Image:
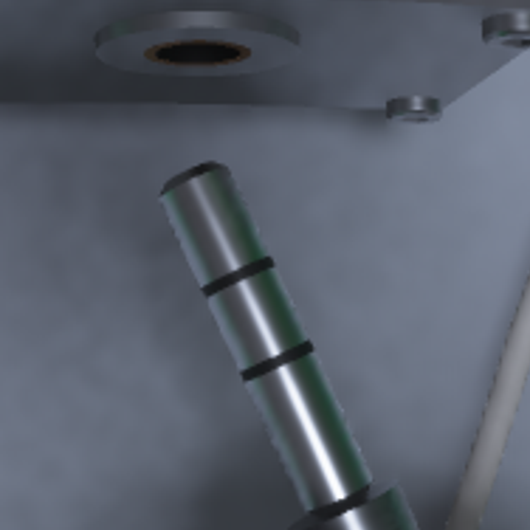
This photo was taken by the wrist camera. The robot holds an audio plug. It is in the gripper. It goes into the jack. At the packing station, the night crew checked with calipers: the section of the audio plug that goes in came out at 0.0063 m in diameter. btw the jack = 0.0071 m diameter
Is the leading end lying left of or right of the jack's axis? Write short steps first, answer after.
Leading end at [188, 173], jack at [197, 53]
Gap along the axis ≈ 9.9 mm
Pushed straight in, it lands at [186, 56]
Its miss has a component of 11.2 px left
Scale that way ≈ 12.09 px/mm
Offset = 11.2 / 12.09 = 0.9 mm
Answer: Left
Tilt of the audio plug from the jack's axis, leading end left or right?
Left
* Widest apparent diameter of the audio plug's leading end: 53 px
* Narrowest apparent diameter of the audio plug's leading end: 7 px
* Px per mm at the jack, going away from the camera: 2.9
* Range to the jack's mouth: 11.8 cm
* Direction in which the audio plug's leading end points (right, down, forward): [-0.42, -0.91, 0.01]
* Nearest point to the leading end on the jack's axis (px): [199, 171]
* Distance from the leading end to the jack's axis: 1.3 mm
